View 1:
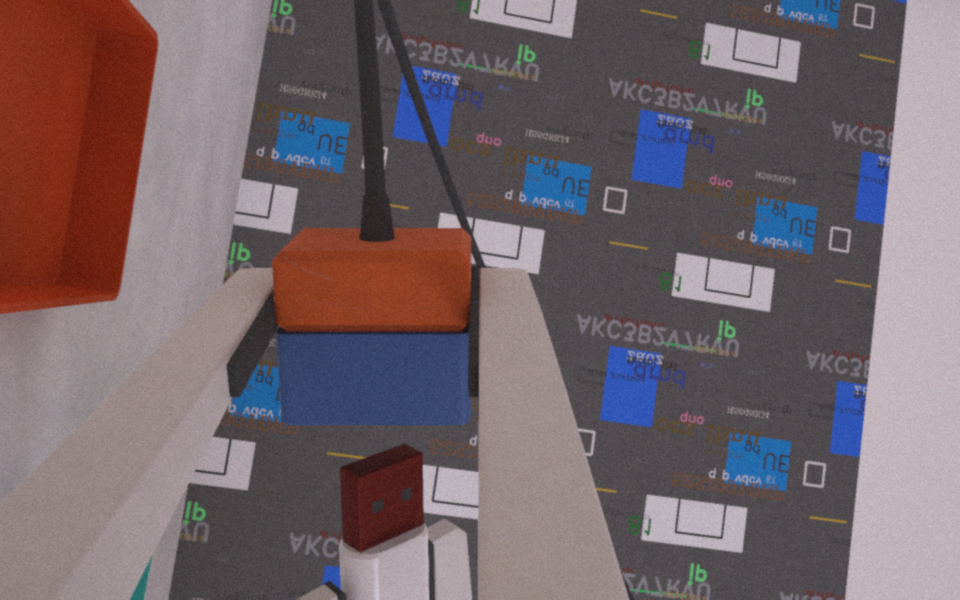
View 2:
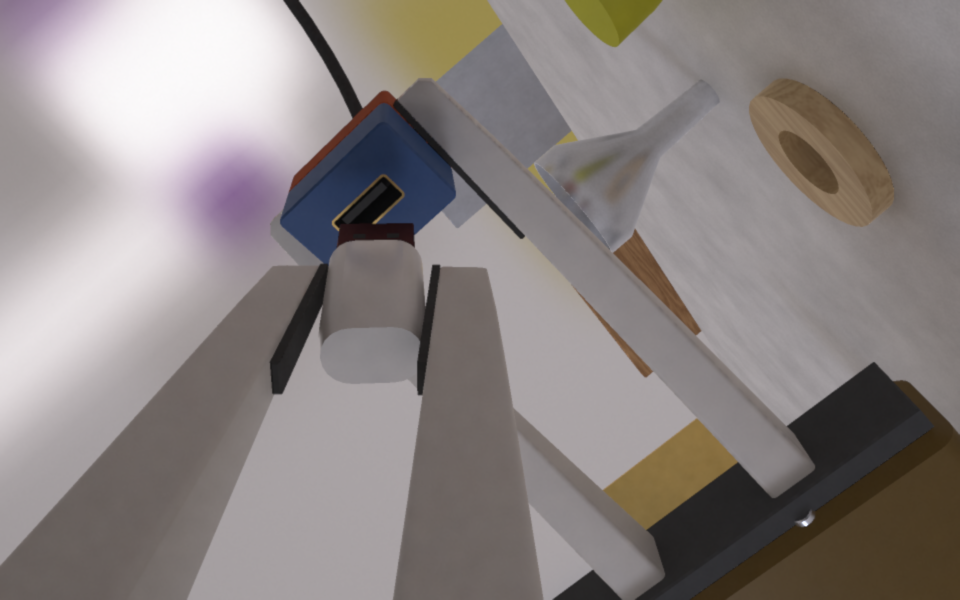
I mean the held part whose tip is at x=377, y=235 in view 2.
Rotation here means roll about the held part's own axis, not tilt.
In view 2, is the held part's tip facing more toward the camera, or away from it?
Away
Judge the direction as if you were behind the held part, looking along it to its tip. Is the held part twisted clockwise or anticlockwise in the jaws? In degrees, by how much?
0 degrees
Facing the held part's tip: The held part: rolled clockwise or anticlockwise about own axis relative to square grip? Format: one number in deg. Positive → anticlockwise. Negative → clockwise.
0
